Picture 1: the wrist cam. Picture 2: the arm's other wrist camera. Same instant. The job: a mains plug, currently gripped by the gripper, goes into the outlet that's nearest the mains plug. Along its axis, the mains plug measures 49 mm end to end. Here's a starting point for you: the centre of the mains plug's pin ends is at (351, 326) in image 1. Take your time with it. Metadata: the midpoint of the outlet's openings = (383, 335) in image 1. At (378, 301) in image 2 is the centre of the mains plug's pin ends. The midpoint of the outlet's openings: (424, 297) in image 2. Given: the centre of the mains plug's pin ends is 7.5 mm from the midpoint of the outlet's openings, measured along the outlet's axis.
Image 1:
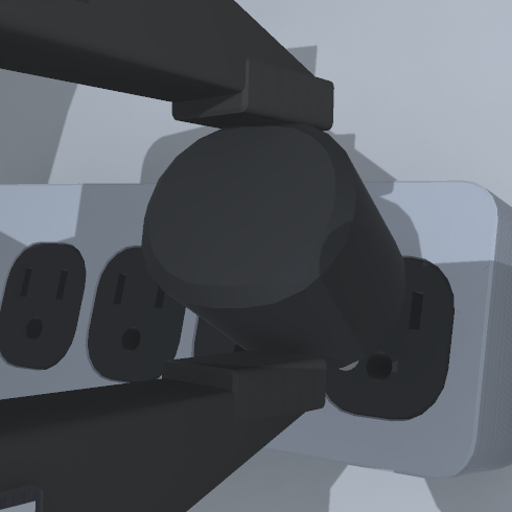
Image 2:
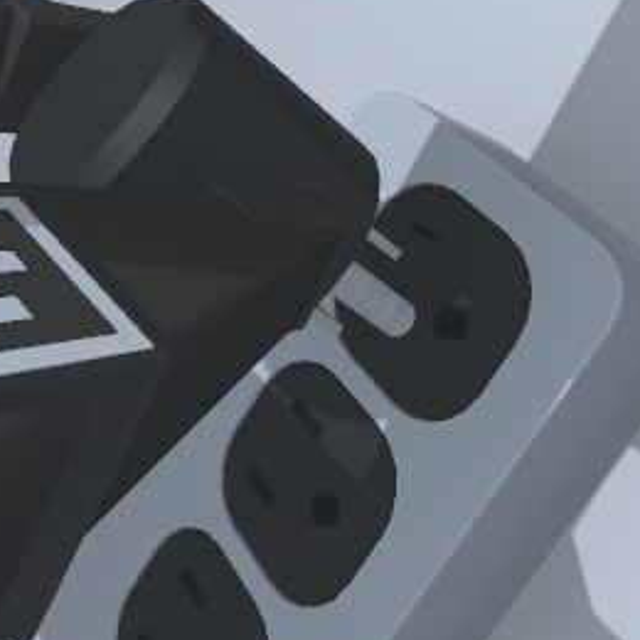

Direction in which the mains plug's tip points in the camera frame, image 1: [0.17, 0.44, 0.88]
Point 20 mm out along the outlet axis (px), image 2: (330, 273)

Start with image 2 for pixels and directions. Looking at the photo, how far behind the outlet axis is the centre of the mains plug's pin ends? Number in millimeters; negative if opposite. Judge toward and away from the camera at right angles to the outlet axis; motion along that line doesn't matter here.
1.7

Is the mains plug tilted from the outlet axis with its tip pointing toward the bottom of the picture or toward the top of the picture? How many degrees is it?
17 degrees down

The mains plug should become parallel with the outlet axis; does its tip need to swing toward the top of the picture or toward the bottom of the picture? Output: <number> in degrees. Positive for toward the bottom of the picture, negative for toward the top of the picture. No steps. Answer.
-17
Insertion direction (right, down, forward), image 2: [0.59, 0.27, 0.76]
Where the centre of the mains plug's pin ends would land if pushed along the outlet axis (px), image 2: (411, 309)

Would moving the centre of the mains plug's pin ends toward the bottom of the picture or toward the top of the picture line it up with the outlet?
Up

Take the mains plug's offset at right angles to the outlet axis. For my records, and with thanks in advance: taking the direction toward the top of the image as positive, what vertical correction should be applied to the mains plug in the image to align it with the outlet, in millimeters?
+2.0 mm

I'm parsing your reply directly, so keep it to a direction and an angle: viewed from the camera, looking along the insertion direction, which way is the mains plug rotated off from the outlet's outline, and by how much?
counterclockwise 7°

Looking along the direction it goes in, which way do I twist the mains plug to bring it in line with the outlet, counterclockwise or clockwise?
Twist it 7° clockwise.
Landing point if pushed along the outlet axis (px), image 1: (372, 330)

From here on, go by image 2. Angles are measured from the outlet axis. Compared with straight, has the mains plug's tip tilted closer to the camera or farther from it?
Closer to the camera.

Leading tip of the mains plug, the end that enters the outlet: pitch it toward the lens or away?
Away
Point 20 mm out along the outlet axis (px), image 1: (324, 324)
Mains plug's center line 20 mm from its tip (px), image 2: (279, 227)

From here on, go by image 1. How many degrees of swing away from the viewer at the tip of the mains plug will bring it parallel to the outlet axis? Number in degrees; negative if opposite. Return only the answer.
-11

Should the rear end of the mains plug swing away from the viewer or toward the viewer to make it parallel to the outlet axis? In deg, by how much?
11 degrees away
